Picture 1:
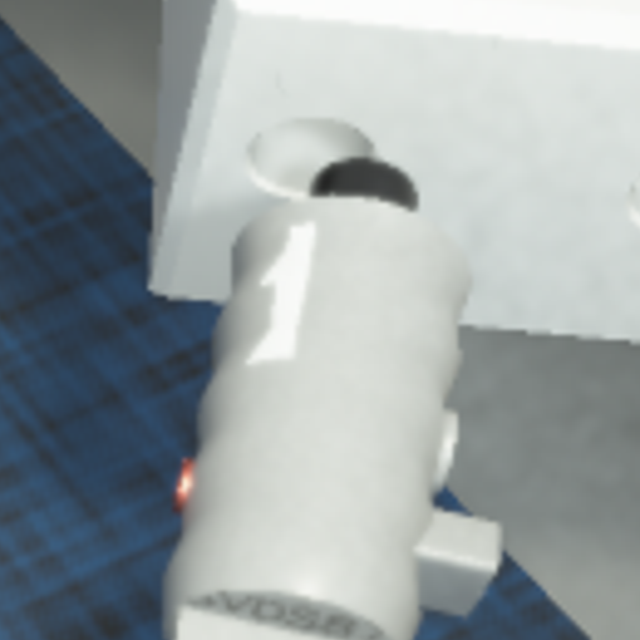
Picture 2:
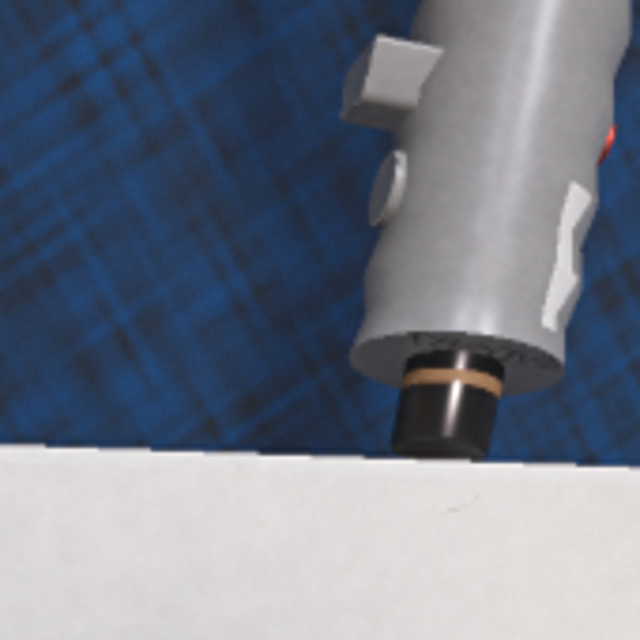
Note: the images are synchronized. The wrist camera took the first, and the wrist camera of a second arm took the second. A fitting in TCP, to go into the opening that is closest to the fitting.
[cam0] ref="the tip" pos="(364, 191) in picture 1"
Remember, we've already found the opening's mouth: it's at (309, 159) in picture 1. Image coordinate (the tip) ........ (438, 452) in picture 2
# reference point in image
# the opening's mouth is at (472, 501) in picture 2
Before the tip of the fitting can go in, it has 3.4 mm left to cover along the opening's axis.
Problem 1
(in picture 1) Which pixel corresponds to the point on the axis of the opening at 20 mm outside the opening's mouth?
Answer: (305, 407)

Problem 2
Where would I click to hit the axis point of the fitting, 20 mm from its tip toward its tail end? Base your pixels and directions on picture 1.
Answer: (319, 439)

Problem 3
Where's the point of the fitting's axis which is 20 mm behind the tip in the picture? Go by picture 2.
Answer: (486, 196)

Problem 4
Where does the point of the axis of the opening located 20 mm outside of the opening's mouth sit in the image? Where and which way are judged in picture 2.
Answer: (485, 244)

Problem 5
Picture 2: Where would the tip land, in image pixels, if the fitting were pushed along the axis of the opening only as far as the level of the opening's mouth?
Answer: (436, 496)

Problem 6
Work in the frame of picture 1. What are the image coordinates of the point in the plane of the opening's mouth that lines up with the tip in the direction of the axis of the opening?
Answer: (364, 151)

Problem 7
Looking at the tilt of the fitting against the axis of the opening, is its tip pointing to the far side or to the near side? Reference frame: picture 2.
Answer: near side

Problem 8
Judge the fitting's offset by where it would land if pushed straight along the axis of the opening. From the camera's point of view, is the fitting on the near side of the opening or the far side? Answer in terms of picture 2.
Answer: The near side.

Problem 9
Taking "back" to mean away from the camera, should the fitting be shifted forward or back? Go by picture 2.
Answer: back

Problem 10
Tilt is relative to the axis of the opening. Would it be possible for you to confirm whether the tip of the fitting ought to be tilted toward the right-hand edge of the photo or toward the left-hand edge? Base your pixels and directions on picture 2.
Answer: It ought to be tilted toward the right-hand edge.

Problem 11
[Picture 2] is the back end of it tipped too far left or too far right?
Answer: right
